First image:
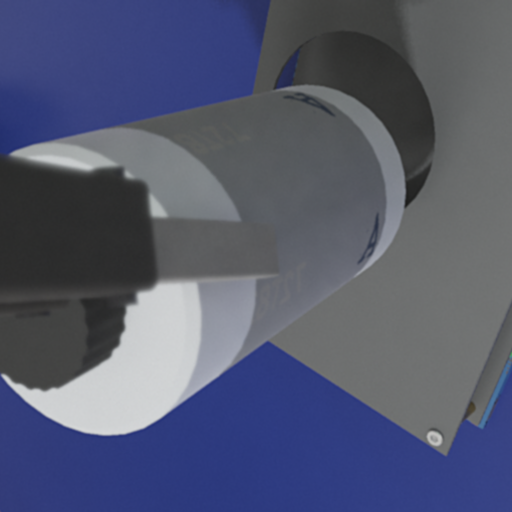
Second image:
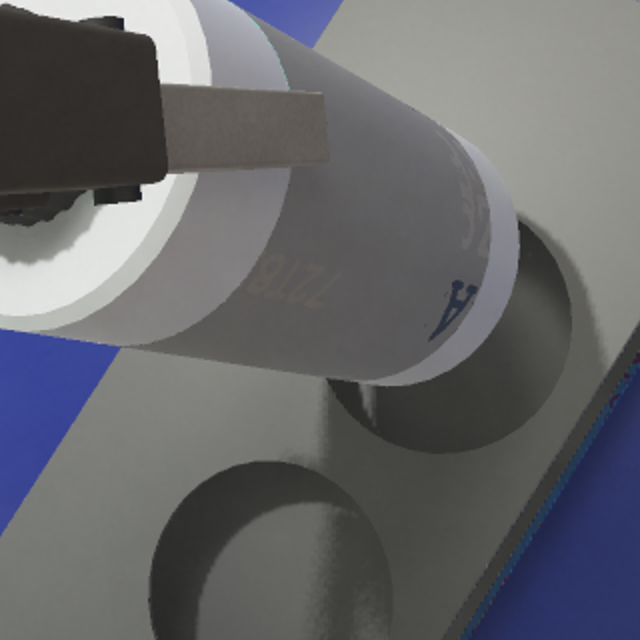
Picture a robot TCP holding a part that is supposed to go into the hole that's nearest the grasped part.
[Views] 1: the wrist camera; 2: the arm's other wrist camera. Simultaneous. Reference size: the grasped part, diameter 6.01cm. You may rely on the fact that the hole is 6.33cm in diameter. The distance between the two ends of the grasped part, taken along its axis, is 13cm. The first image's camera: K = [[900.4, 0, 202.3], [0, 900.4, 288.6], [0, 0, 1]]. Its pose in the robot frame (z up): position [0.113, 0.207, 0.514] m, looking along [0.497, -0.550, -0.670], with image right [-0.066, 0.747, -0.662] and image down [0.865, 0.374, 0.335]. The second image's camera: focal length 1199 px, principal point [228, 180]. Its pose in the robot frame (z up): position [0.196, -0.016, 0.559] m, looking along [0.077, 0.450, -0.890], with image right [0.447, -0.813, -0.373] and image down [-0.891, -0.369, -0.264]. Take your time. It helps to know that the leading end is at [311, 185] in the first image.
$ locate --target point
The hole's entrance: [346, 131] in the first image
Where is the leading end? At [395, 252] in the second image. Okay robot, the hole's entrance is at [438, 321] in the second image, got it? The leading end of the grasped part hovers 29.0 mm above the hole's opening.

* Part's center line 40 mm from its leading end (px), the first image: [249, 213]
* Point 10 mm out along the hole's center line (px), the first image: [329, 137]
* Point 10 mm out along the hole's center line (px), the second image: [429, 314]
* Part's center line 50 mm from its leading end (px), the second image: [278, 211]
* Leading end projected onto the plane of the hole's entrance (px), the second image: [424, 277]
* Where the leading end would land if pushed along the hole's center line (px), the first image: [363, 162]
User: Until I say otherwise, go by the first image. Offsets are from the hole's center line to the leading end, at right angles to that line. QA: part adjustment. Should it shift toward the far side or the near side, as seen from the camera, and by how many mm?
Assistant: Far side, 1.5 mm
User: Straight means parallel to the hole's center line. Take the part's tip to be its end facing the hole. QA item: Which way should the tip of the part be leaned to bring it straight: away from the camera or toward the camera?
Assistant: The tip should be leaned 12° toward the camera.
